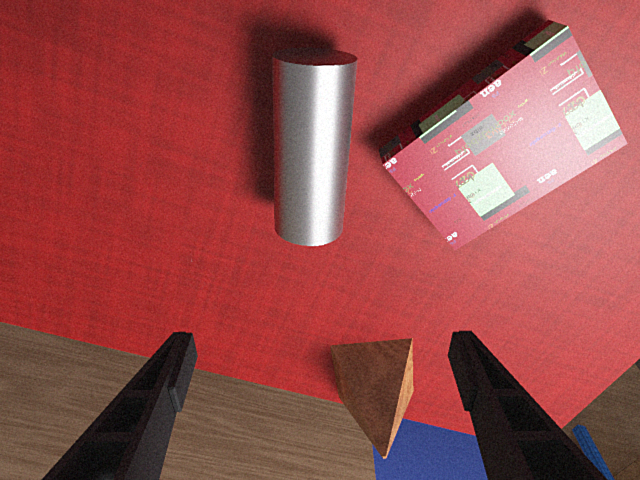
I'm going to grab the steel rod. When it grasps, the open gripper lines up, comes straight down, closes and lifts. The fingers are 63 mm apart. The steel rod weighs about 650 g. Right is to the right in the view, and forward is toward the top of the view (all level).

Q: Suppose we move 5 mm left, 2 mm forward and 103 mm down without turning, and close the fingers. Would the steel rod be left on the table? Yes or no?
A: Yes

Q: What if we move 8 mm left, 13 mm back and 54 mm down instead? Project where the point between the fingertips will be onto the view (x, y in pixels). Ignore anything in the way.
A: [300, 256]

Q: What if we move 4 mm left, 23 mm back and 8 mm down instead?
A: [308, 377]

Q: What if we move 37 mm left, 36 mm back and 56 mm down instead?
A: [228, 302]

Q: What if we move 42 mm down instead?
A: [322, 247]

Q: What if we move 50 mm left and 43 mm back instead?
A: [156, 443]

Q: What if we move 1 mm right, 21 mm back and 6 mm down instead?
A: [326, 380]

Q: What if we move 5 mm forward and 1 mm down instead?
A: [322, 328]

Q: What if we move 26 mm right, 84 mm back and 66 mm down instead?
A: [377, 364]
